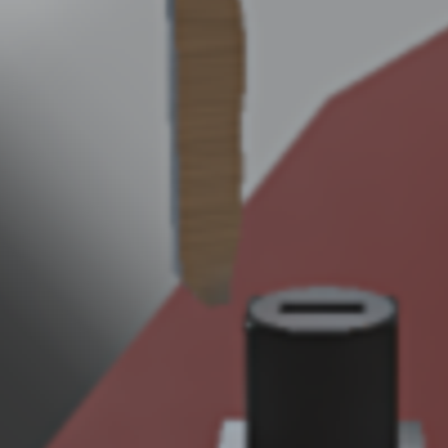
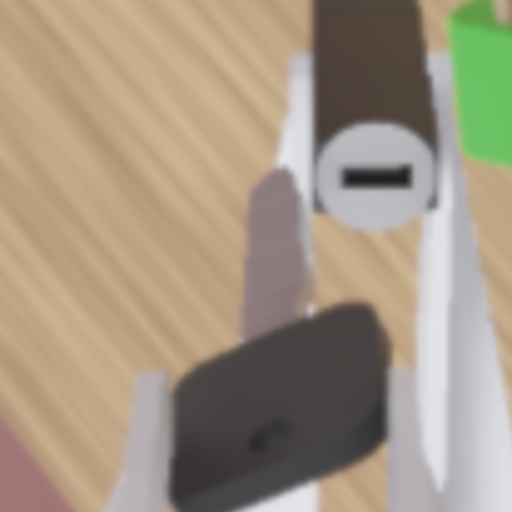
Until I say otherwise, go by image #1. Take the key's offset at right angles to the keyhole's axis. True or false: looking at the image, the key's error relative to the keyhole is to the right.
False
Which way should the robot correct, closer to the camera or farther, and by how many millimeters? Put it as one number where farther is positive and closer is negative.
-1.1 mm
